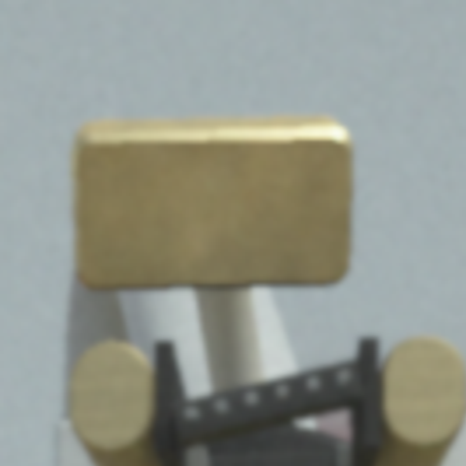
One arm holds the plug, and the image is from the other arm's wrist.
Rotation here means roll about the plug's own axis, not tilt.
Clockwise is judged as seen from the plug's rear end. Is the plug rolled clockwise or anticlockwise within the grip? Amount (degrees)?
13° clockwise

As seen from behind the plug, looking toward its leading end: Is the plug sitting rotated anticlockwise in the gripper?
no
